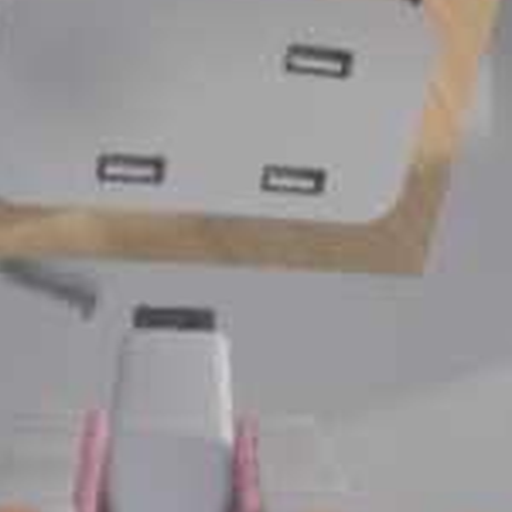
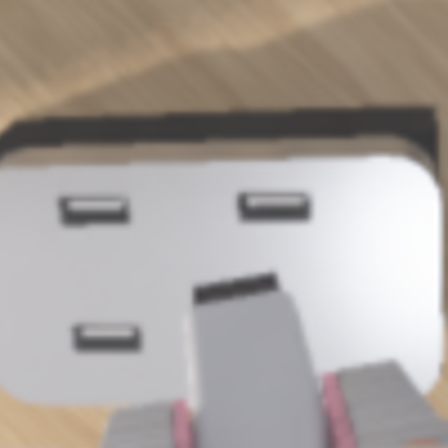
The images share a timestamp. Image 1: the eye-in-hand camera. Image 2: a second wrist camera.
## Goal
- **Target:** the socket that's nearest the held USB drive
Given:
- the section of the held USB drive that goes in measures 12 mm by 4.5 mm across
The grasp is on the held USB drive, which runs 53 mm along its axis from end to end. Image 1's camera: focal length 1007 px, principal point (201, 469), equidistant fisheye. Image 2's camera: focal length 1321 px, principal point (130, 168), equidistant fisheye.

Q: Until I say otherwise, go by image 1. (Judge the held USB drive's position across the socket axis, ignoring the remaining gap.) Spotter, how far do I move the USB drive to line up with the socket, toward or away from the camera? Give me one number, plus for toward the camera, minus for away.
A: +4 mm

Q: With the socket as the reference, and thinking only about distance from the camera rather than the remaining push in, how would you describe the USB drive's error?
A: Further from the camera than the target

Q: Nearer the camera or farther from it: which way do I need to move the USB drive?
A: Nearer the camera.

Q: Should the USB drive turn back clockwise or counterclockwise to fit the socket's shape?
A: clockwise

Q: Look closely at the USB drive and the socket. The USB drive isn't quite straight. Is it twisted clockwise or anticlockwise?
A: anticlockwise

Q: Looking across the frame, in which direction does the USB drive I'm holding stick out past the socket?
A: To the left.

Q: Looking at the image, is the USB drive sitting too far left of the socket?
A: Yes

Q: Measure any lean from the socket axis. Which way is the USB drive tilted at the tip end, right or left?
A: Right

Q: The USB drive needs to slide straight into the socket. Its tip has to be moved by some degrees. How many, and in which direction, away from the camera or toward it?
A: 7.2 degrees, toward the camera.

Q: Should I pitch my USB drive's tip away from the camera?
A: No.
